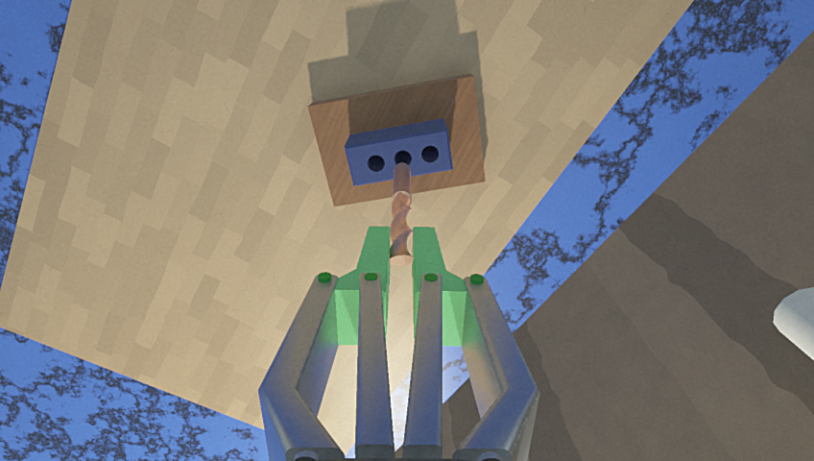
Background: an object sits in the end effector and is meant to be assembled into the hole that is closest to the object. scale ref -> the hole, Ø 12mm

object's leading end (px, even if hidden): x=402, y=170
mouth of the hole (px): x=402, y=158
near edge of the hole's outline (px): x=403, y=150
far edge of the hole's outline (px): x=402, y=167
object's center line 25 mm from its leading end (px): x=402, y=183
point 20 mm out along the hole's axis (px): x=402, y=167
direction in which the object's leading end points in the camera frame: [-0.01, -0.43, 0.90]
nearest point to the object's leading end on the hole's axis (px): x=402, y=167
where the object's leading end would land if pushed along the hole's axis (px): x=402, y=161
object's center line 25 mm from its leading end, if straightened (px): x=402, y=183

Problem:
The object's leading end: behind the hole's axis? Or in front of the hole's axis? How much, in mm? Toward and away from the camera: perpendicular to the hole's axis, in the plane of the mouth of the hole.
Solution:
1.6 mm behind

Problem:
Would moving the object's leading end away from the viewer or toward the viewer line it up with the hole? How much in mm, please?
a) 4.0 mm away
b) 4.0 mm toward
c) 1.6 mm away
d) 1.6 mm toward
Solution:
d
